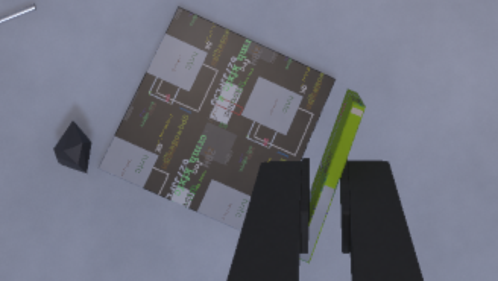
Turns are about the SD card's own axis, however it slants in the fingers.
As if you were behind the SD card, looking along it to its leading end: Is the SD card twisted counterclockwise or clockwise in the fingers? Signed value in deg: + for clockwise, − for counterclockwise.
21
